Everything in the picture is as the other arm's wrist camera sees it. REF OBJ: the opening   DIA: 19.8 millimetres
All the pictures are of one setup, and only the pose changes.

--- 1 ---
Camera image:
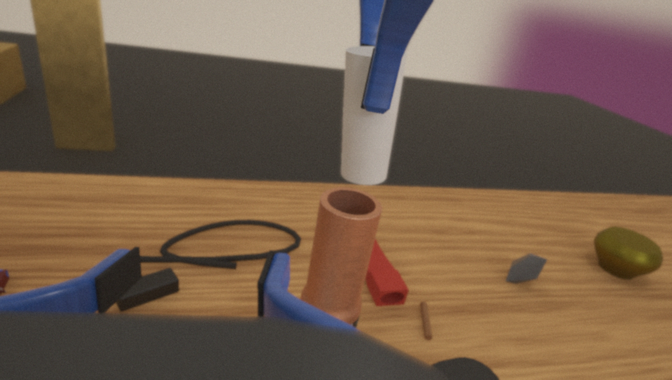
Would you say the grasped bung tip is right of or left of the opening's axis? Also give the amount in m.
0.0025 m right

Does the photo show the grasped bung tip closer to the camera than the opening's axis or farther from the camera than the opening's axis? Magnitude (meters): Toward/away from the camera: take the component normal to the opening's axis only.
0.0006 m farther

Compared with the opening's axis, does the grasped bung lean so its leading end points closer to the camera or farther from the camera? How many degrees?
1° farther
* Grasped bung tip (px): (363, 174)
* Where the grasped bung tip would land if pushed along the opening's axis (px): (357, 202)
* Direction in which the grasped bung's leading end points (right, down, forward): [-0.05, 0.88, 0.48]

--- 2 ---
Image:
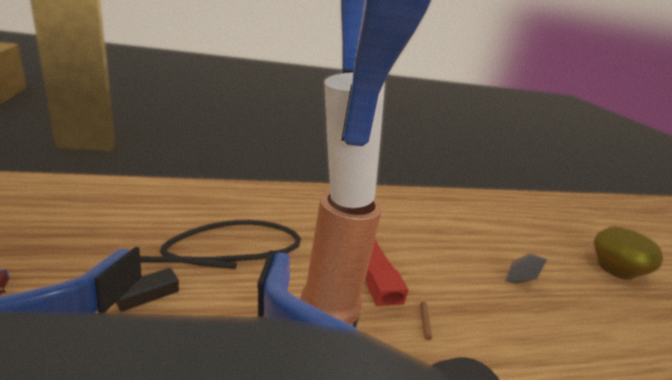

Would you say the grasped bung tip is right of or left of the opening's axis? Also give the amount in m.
0.0000 m

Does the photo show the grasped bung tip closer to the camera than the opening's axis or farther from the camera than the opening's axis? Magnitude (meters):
0.0001 m farther

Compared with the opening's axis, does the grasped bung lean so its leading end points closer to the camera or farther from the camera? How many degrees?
5° farther
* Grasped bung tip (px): (352, 195)
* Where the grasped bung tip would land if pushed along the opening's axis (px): (351, 201)
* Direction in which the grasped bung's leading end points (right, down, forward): [0.01, 0.85, 0.53]

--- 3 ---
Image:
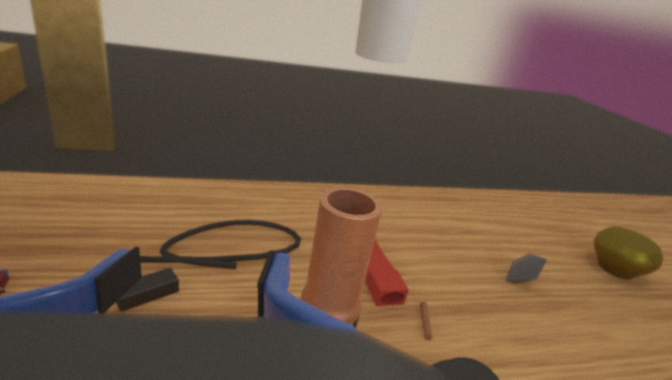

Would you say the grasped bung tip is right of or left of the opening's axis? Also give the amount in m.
0.0003 m left

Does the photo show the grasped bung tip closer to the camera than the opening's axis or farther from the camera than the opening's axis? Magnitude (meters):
0.0020 m farther

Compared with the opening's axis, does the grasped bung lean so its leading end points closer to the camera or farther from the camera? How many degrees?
3° farther
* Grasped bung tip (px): (380, 56)
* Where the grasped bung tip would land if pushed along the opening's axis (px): (351, 199)
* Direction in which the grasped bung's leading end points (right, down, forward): [-0.14, 0.85, 0.51]

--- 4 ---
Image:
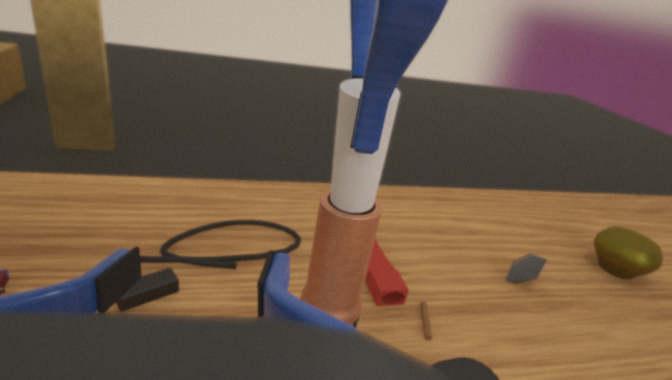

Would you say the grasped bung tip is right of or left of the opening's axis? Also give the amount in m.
0.0001 m right

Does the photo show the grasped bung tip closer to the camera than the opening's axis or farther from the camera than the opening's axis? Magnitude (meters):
0.0000 m

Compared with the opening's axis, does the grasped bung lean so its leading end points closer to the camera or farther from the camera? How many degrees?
7° farther
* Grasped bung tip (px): (352, 199)
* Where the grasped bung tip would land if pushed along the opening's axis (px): (351, 201)
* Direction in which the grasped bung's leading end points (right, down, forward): [-0.10, 0.82, 0.57]
